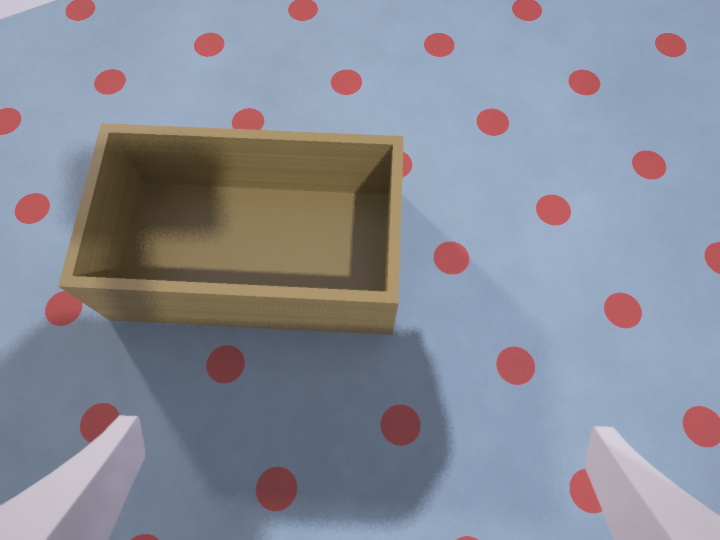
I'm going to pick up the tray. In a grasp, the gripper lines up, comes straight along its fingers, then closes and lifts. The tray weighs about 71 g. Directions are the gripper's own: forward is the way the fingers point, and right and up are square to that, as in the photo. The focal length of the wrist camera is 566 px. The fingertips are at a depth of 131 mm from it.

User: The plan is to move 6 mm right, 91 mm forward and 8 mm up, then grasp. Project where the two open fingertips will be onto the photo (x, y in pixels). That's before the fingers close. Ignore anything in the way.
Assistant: (245, 255) and (522, 261)

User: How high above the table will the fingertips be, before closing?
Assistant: 31 mm

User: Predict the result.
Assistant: A finger hits the tray on the way in.
